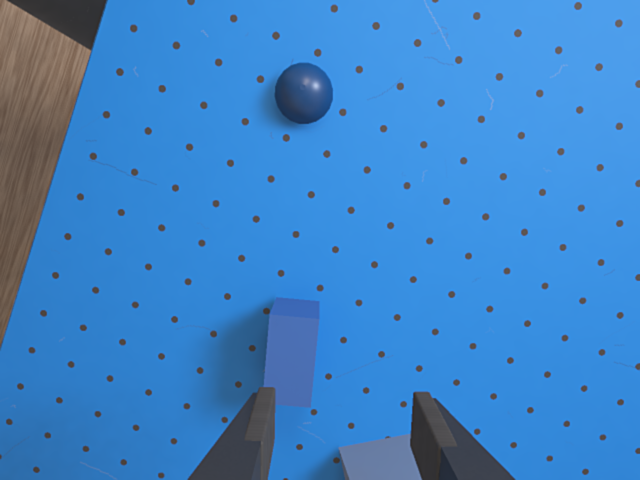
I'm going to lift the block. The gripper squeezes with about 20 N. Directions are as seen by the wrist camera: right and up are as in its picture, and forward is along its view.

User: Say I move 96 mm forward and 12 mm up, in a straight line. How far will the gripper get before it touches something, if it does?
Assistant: All the way

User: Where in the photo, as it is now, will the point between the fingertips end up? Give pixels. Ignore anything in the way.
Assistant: (333, 323)

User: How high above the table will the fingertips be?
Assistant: 49 mm
